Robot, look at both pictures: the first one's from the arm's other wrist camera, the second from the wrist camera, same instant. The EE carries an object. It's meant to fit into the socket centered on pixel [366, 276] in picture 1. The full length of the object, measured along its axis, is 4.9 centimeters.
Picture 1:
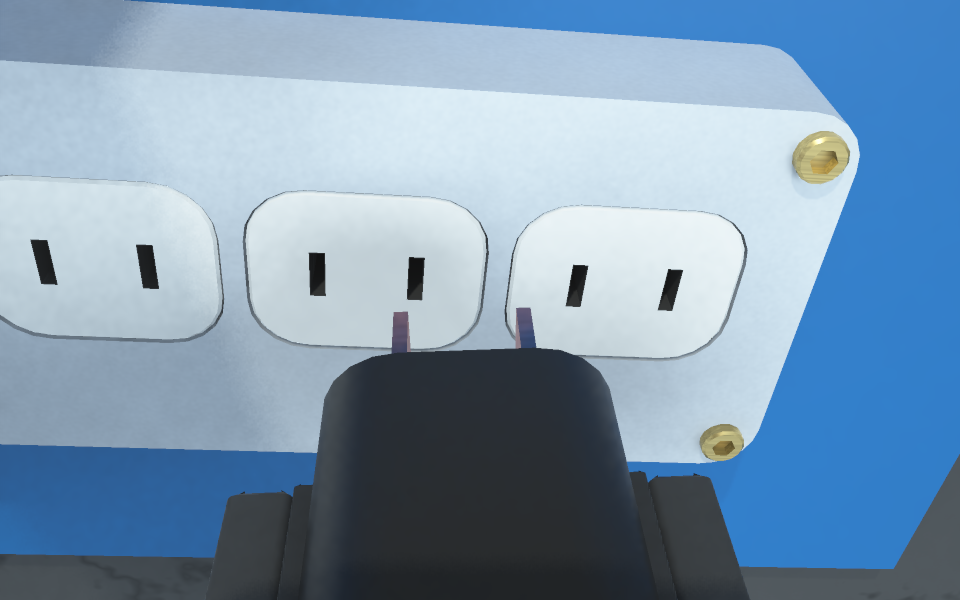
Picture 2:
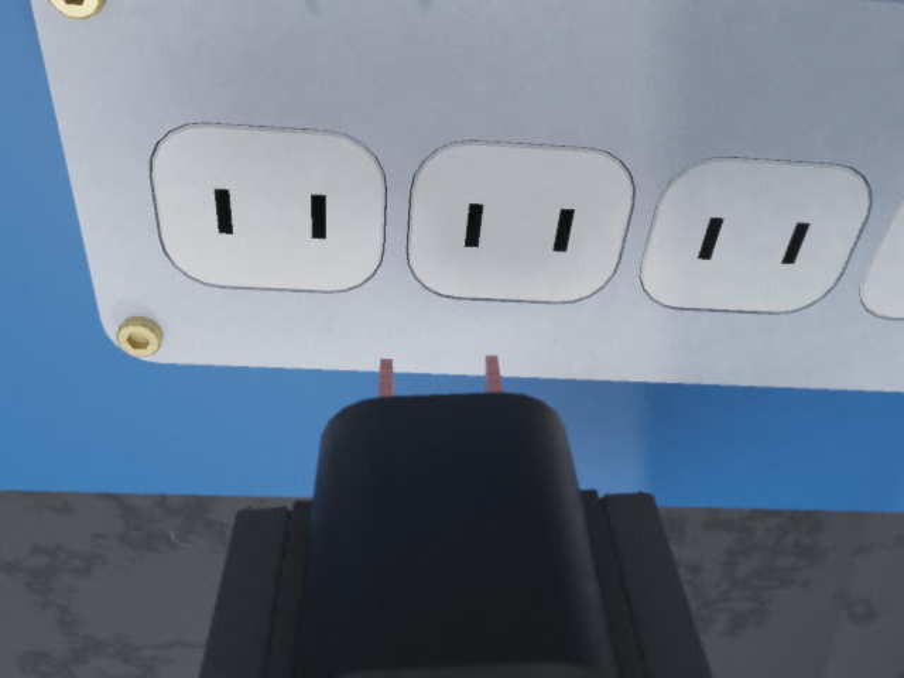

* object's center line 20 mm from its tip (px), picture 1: (469, 473)
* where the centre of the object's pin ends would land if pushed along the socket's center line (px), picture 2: (434, 279)
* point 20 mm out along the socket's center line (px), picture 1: (357, 380)
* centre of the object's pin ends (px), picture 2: (439, 375)
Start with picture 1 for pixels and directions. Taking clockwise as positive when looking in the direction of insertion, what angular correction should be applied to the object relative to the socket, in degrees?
5.5°
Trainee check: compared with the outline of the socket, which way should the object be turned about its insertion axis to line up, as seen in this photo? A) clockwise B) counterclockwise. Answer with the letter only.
A
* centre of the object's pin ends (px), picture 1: (462, 331)
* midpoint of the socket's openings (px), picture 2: (518, 228)
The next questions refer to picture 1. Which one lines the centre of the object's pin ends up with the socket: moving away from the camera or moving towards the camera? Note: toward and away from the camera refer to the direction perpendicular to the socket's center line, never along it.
away
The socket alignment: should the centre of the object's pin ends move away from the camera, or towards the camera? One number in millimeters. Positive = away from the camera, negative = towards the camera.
9
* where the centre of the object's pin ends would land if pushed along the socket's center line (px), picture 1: (457, 221)
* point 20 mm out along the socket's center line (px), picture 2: (537, 309)
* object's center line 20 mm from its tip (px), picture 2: (445, 498)
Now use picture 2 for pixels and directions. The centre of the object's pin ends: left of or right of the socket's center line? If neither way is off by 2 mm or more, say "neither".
left
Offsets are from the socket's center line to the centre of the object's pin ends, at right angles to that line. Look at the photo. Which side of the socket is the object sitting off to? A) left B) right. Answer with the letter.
A
